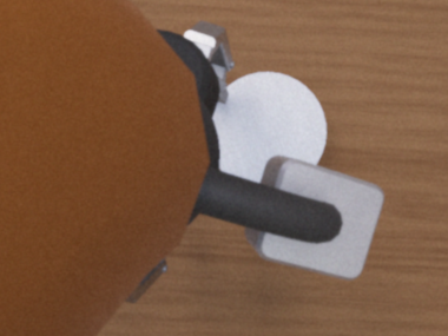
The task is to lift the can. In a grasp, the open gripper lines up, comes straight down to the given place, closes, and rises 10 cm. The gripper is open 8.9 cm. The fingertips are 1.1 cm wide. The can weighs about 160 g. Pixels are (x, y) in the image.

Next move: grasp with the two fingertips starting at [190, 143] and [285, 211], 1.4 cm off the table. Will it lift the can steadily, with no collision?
No.
